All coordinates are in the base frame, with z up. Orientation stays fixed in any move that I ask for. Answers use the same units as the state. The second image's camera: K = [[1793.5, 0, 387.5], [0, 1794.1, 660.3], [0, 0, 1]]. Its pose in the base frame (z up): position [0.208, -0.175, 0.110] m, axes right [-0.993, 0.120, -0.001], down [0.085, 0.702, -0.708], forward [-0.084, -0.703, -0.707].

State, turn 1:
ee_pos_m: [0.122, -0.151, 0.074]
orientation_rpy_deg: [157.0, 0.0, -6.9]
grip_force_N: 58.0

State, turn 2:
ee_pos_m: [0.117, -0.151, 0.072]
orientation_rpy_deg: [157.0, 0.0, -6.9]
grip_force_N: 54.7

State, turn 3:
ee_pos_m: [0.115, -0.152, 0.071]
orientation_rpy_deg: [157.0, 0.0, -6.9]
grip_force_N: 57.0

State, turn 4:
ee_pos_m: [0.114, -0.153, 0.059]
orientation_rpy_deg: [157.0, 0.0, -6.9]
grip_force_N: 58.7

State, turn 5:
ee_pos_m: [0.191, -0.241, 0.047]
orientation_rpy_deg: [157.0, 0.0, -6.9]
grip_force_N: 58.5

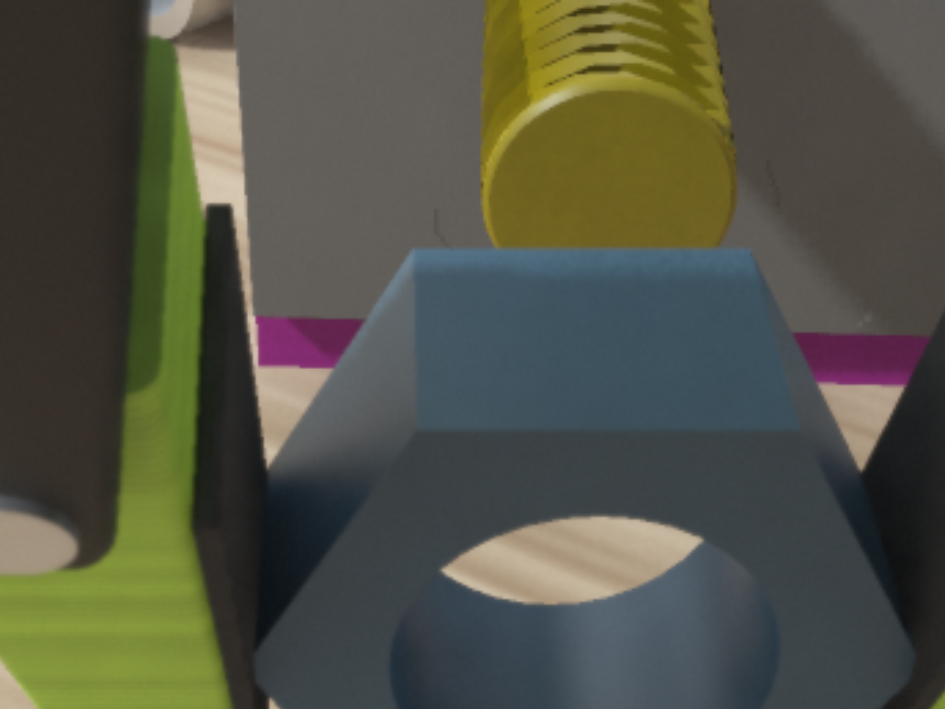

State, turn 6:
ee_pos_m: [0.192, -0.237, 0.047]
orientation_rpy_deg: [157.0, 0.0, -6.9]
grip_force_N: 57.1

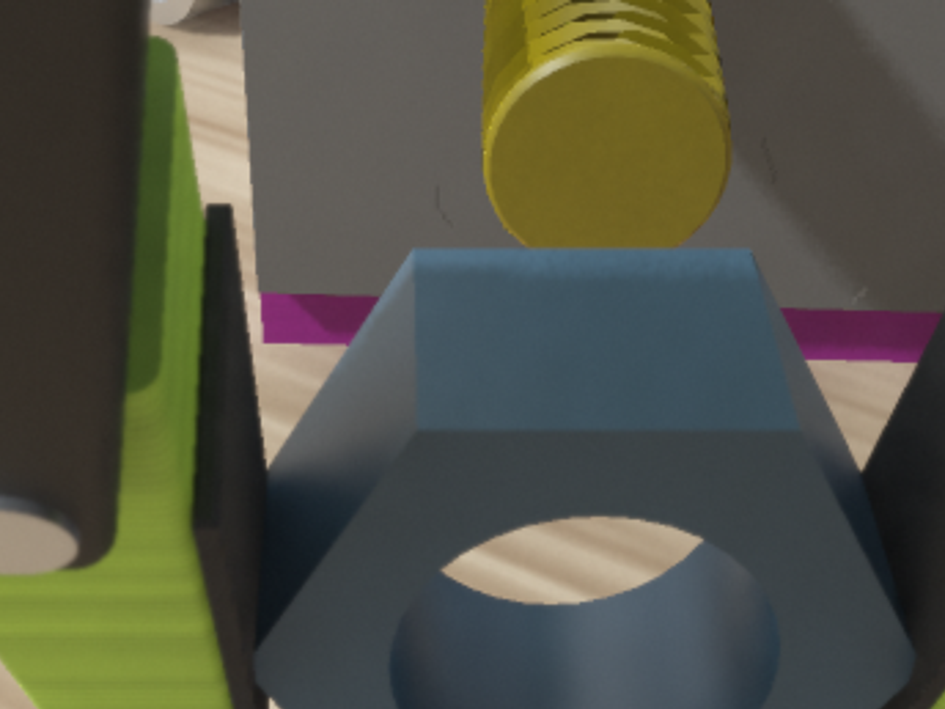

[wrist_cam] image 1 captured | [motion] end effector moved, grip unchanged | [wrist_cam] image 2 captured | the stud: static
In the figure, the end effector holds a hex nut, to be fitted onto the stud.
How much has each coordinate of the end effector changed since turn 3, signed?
[0.077, -0.085, -0.024]
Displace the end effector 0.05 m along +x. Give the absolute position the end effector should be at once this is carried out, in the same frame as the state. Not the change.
[0.242, -0.237, 0.047]
